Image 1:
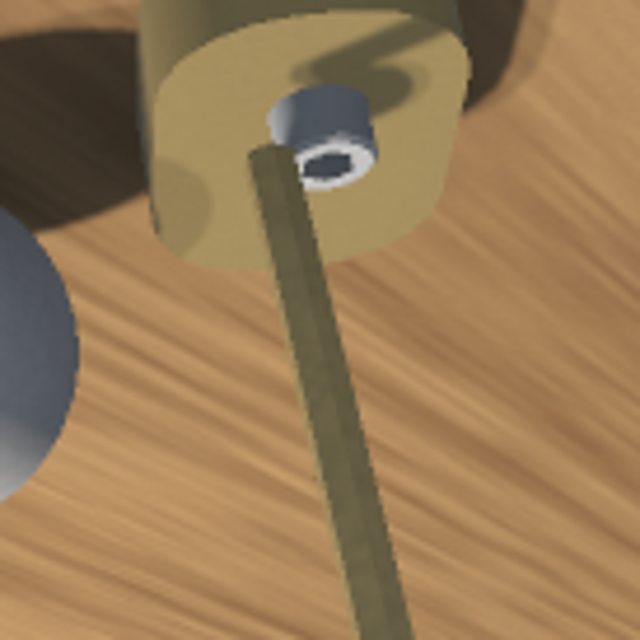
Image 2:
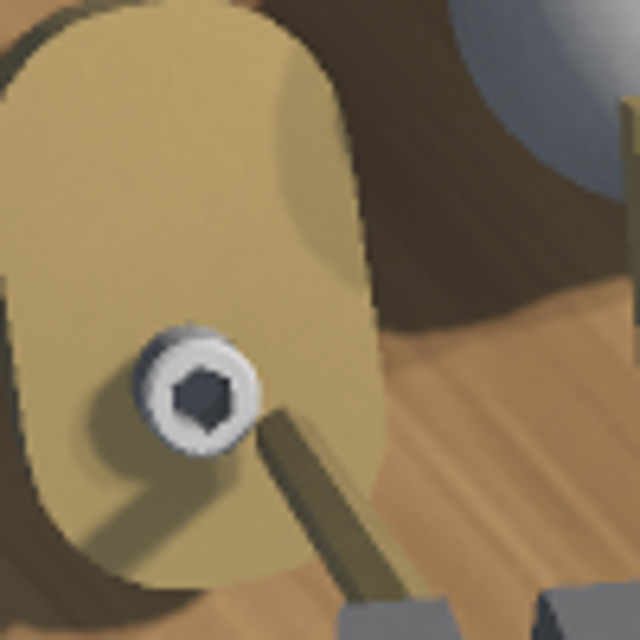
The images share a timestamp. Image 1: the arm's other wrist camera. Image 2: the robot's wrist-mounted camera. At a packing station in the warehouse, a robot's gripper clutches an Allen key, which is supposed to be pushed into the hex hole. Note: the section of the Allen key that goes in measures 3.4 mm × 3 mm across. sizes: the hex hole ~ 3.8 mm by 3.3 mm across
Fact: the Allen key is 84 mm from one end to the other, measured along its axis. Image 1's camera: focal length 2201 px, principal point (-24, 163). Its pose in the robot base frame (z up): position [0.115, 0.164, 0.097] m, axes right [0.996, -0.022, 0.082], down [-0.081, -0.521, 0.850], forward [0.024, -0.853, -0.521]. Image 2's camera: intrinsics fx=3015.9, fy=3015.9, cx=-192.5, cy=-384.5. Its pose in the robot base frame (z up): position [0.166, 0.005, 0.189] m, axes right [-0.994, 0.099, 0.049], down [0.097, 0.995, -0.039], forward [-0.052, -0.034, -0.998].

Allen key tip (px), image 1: (268, 155)
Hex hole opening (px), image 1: (328, 166)
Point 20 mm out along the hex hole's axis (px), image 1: (384, 455)
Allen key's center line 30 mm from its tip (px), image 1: (376, 609)
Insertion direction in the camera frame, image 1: [-0.08, -0.85, 0.52]
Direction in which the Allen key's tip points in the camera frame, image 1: [-0.13, -0.84, 0.52]
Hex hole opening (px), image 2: (203, 400)
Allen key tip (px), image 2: (283, 436)
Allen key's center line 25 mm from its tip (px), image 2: (369, 568)
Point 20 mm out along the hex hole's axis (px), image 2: (278, 493)
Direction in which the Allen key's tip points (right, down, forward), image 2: [0.00, 0.03, 1.00]
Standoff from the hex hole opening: 0 mm
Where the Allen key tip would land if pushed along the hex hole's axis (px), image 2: (282, 435)
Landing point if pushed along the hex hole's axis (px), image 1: (267, 152)
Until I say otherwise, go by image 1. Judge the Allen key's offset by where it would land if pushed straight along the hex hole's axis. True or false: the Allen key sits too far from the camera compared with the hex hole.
False
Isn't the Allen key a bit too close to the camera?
Yes
